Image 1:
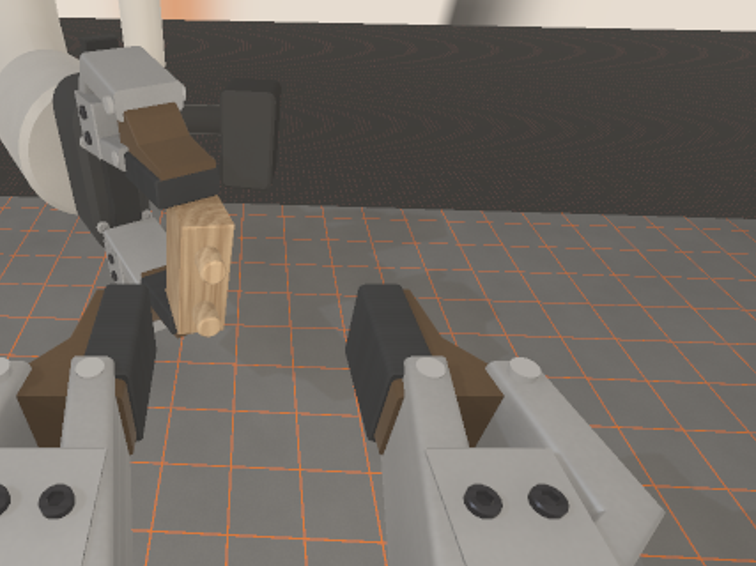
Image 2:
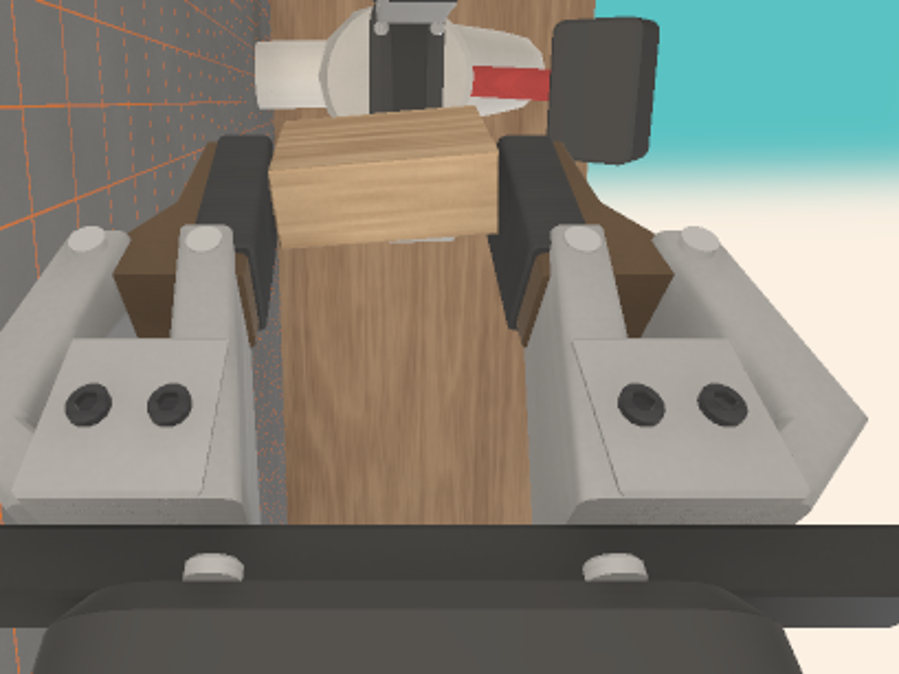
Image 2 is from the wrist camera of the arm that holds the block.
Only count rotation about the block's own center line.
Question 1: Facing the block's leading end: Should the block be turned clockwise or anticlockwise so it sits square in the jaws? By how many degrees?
Anticlockwise, 6 degrees
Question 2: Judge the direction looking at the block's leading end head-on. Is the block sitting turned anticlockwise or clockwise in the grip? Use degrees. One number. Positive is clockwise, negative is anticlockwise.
6
